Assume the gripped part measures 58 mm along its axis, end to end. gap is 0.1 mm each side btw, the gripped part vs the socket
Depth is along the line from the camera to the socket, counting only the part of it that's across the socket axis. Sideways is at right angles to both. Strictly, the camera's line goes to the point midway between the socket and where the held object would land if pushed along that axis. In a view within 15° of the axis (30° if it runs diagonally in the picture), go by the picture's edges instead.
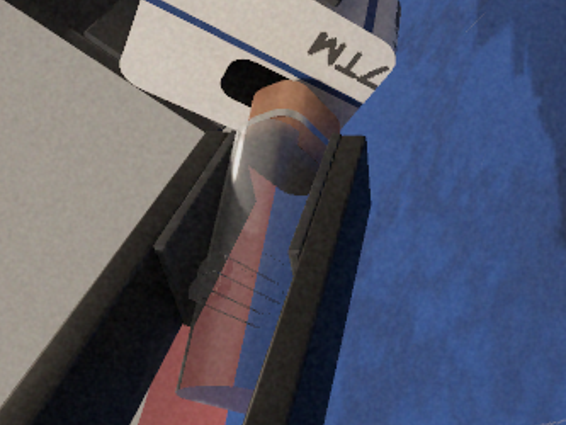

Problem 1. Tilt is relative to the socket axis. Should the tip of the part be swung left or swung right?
It should be swung right.
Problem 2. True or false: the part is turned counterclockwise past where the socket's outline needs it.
False
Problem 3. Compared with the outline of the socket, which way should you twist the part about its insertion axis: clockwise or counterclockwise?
Twist it counterclockwise.
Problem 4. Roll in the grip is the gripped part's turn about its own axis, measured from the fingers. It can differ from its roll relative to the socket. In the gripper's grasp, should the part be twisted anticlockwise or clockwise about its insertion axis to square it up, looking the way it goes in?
Clockwise
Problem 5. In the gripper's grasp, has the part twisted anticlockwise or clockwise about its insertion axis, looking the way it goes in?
Anticlockwise
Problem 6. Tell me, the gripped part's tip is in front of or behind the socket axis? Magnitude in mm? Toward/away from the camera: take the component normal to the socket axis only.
0 mm
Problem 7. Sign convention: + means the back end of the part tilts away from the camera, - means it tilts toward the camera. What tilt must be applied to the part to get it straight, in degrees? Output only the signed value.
-3
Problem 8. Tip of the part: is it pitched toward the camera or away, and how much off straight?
Toward, 3°
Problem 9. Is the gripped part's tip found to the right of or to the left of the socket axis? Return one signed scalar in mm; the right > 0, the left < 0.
7
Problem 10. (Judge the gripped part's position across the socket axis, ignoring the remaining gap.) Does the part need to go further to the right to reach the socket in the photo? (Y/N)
N
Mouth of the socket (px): (268, 93)
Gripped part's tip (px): (299, 110)
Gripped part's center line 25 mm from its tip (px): (282, 215)
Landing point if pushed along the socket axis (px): (300, 103)
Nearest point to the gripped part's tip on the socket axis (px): (266, 100)
